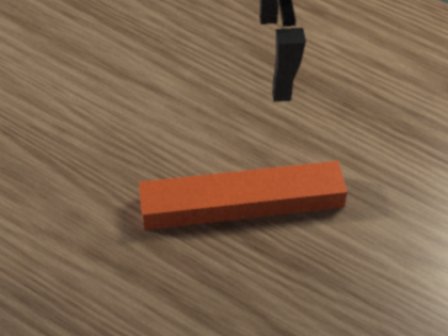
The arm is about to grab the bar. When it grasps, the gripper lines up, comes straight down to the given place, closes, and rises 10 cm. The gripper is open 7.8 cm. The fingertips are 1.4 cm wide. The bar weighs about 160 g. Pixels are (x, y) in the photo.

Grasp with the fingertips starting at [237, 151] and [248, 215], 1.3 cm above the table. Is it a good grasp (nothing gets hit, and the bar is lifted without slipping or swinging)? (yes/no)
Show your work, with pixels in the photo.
Way in: clear.
The fingers overlap it by 1.1 cm from their tips.
Width at the pads: 3.7 cm
Once gripped, the pads press on it head-on.
Weight: about 160 g
Center of mass: [242, 194], 0.2 cm horizontally from the middle of where it's gripped
The pads can hold that.
Answer: yes
